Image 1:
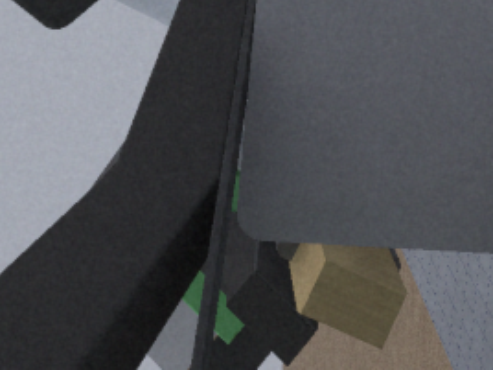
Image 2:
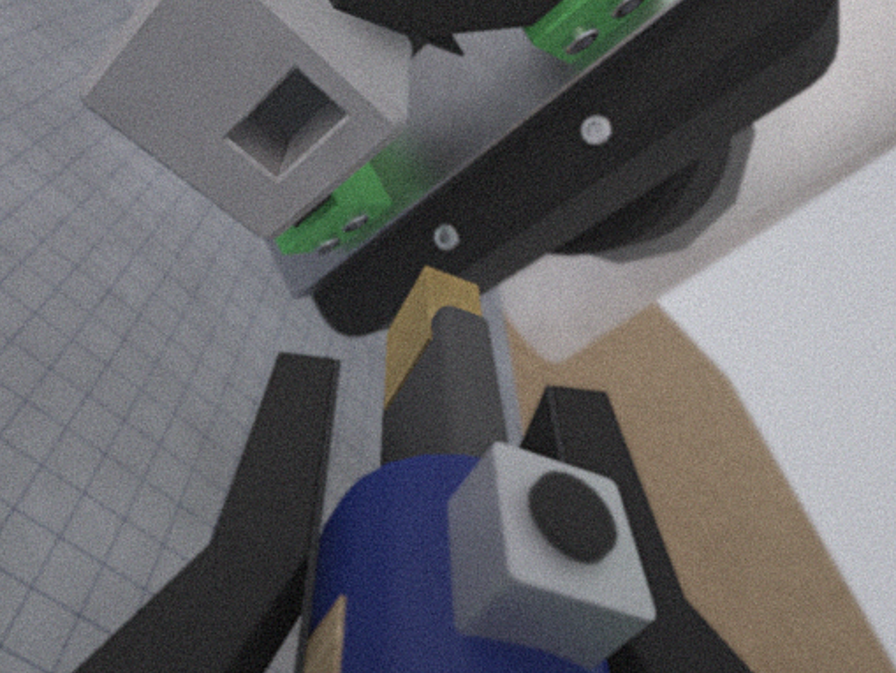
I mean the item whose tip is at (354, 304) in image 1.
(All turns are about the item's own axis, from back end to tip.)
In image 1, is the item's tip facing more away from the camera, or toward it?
Toward
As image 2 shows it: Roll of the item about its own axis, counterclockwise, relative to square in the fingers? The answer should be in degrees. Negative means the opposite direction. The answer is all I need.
-16
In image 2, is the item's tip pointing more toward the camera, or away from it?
Away
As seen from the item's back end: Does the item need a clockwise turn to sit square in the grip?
No
